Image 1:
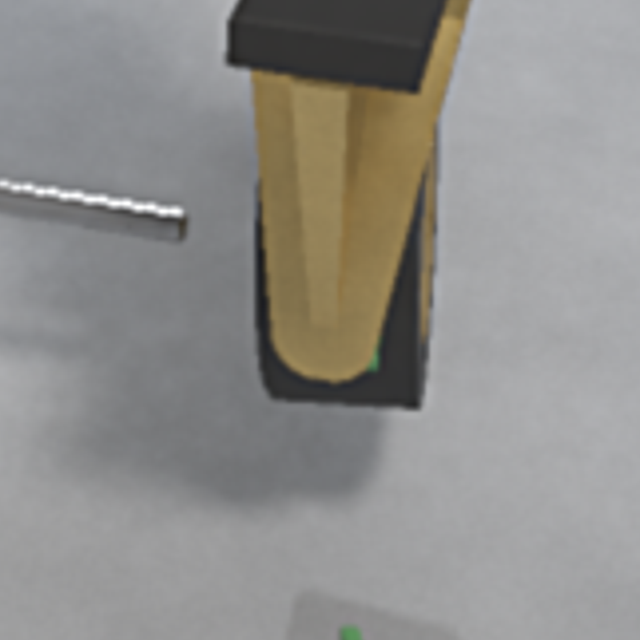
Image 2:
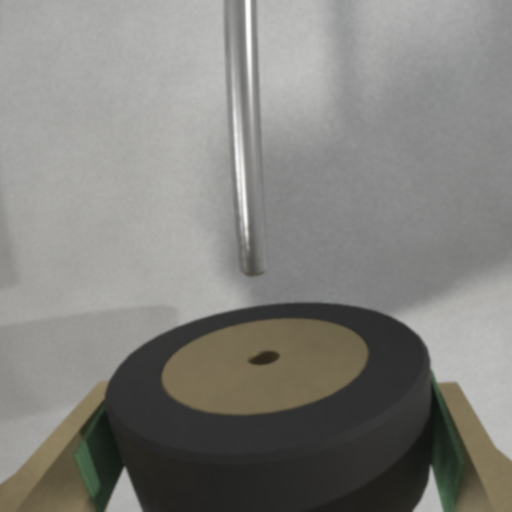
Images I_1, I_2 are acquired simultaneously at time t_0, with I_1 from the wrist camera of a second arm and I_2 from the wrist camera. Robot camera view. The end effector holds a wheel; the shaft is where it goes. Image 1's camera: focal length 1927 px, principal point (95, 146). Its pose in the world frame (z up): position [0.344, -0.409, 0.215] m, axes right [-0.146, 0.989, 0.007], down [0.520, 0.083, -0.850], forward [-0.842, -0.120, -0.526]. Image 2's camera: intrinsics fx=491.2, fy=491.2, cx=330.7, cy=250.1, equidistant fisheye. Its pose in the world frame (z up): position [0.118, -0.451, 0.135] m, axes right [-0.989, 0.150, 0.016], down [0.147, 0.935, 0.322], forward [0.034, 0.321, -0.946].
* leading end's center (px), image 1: (278, 218)
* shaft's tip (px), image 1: (187, 228)
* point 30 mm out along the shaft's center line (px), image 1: (412, 265)
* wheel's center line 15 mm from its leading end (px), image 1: (393, 223)
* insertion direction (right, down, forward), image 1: [-0.96, -0.15, 0.23]
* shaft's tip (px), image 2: (254, 272)
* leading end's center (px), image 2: (263, 357)
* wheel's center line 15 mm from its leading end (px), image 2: (277, 440)
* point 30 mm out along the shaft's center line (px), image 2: (270, 436)
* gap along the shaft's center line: 12.0 mm
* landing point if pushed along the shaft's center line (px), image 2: (256, 281)
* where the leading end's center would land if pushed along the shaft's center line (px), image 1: (189, 203)

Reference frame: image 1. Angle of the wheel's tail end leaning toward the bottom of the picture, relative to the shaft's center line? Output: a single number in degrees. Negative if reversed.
-6

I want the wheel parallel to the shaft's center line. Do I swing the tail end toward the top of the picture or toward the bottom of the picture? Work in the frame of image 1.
down

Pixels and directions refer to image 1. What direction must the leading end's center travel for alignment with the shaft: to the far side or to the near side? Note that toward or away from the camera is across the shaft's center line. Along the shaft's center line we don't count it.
far side

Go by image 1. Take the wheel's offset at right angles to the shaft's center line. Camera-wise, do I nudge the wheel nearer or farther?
farther

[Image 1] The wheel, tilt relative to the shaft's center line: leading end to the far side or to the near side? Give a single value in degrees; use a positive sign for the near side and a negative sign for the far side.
1
